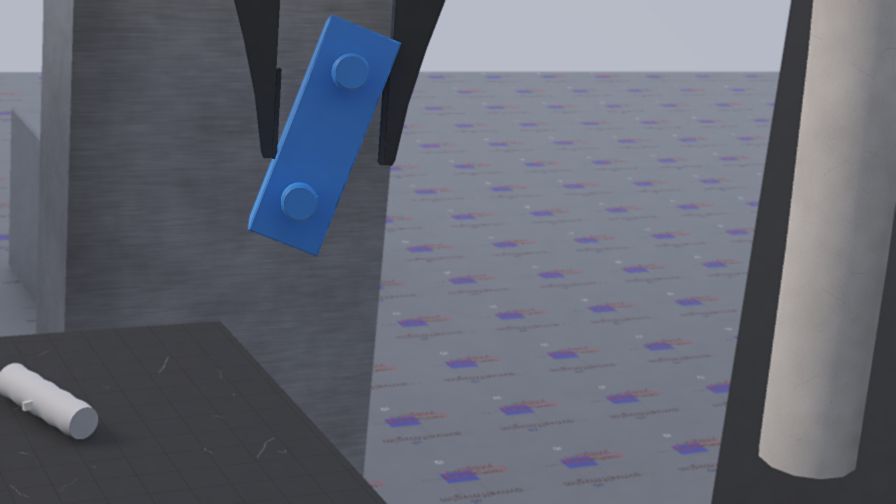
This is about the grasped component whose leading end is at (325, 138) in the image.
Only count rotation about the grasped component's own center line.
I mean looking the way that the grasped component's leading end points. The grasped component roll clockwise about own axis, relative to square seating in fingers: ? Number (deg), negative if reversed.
-18
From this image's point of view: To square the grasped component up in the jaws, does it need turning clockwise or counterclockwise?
Counterclockwise
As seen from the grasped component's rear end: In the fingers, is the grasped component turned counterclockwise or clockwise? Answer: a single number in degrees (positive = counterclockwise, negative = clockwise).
18
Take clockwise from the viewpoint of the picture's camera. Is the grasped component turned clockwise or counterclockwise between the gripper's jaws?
Clockwise
